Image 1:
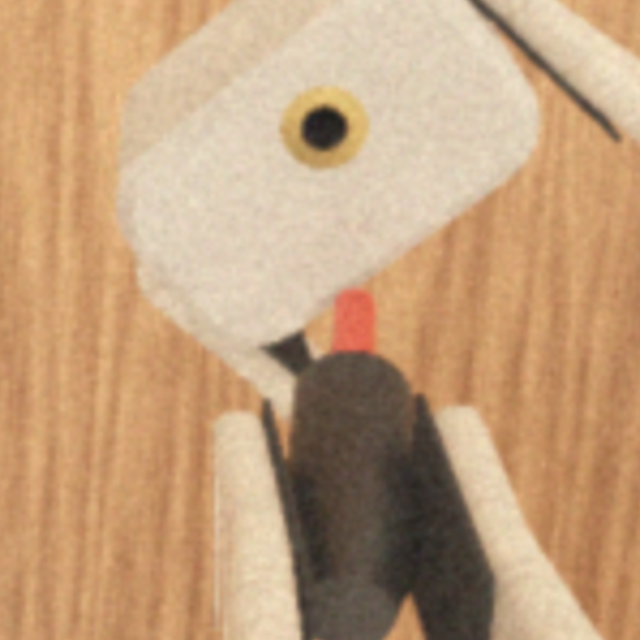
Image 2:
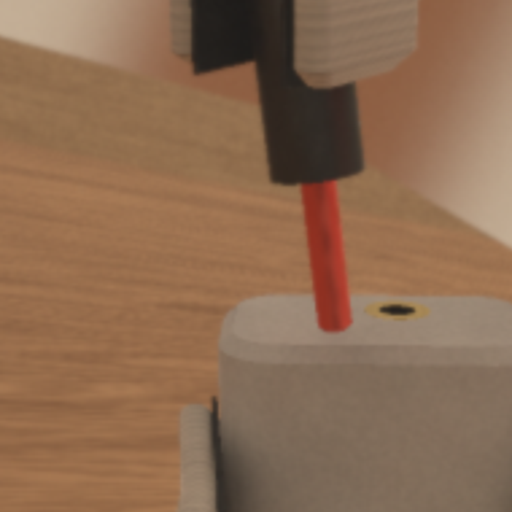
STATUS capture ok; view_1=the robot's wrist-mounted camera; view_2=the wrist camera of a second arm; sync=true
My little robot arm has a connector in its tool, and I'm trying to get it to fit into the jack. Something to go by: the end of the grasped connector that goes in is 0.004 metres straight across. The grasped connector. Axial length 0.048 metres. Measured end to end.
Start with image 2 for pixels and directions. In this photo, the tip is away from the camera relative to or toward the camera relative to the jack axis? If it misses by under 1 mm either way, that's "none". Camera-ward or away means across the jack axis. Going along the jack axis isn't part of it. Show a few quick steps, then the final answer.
Image 2: tip at [335, 329], jack at [397, 310]
Image 1: tip at [354, 303], jack at [324, 128]
Let g be the gap along the axis, d the offset away from image 2's camera, and s the offset to the right in image 2
s ≈ -7.2 mm
In image 2 it looks -2.4 mm out along the axis: 0.96 g + 0.29 d + 0.01 s = -2.4
In image 1 it looks 16.9 mm out along the axis: 0.33 g - 0.89 d - 0.32 s = 16.9
Solving: g = 2.3 mm, d = -15.6 mm
So: toward
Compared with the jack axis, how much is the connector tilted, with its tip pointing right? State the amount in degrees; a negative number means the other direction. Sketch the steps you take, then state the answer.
Tip at [335, 329]
20 mm back along its center line: [315, 156]
If it were straight, that would be at [338, 155]
The difference has a component of 23.7 px left
At about 9.21 px/mm, that's 23.7 / 9.21 = 2.6 mm
Its back end leans asin(2.6 / 20) = 7° that way, so its tip points right
So: 7
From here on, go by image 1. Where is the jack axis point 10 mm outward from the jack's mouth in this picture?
[333, 164]
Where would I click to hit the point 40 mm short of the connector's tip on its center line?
[349, 552]
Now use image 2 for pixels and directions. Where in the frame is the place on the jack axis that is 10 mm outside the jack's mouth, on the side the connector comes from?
[399, 233]
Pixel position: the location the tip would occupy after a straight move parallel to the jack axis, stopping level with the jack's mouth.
[335, 348]
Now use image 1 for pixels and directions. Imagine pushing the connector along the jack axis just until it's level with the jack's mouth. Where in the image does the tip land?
[352, 294]
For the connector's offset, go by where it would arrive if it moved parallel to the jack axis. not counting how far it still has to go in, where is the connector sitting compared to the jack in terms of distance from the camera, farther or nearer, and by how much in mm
farther, 17.1 mm
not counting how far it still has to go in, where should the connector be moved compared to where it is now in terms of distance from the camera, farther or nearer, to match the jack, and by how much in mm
nearer, 17.1 mm
